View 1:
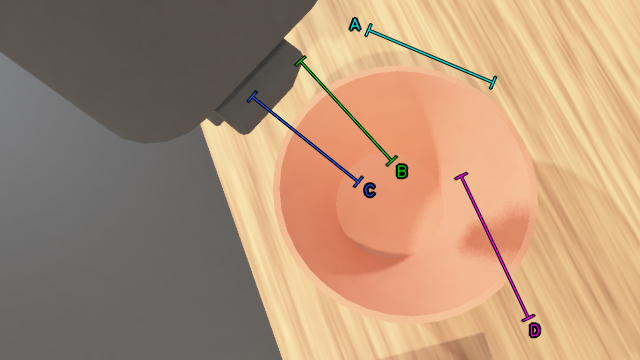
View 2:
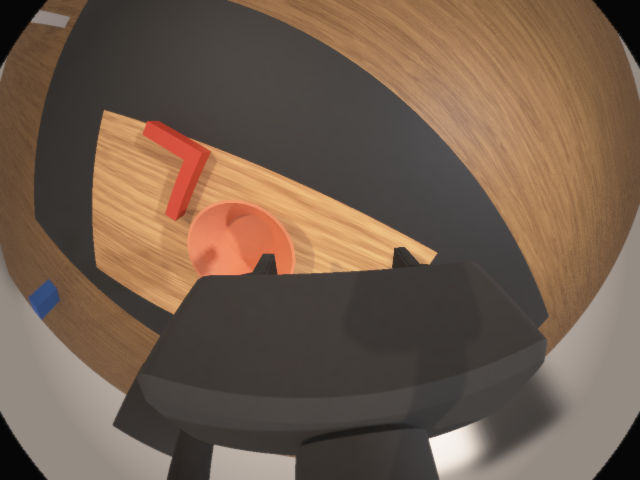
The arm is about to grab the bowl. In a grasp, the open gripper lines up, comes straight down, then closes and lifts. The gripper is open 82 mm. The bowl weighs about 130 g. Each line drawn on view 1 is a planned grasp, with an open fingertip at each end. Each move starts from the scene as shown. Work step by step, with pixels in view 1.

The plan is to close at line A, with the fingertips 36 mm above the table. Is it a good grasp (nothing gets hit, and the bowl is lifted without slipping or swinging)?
Open fingertips: (368, 30) and (493, 82)
Way in: clear.
Between the pads: nothing. They close 11 mm to the side of it.
Answer: No

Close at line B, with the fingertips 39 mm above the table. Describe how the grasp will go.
Open fingertips: (300, 61) and (391, 160)
Way in: clear.
The fingers overlap it by 18 mm from their tips.
Width at the pads: 16 mm
Once gripped, the pads press on it about 20° from head-on.
Weight: about 130 g
Center of mass: (395, 197), 62 mm horizontally from the middle of where it's gripped
That's more twist than the pads can resist.
Answer: It swings in the fingers, since they grip too far from its center of mass.
